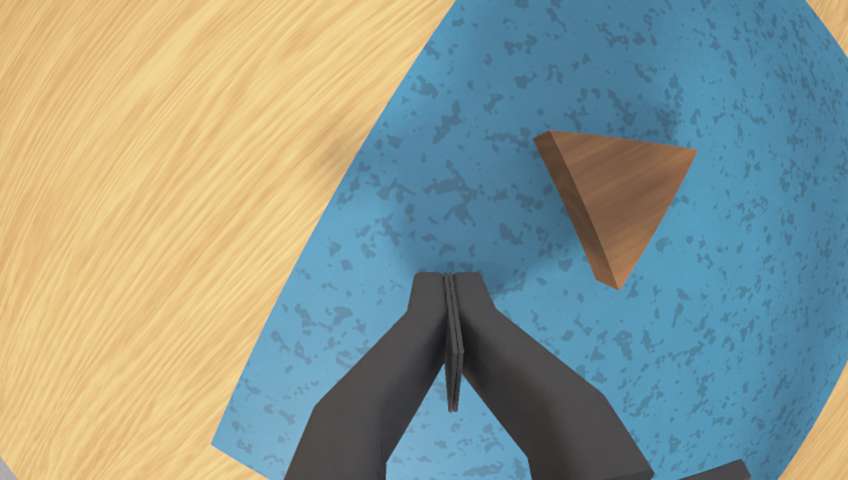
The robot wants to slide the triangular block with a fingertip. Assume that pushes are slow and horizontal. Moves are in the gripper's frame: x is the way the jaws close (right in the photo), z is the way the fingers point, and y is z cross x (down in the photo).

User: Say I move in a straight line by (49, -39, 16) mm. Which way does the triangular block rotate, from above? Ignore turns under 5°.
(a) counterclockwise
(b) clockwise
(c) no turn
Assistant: b
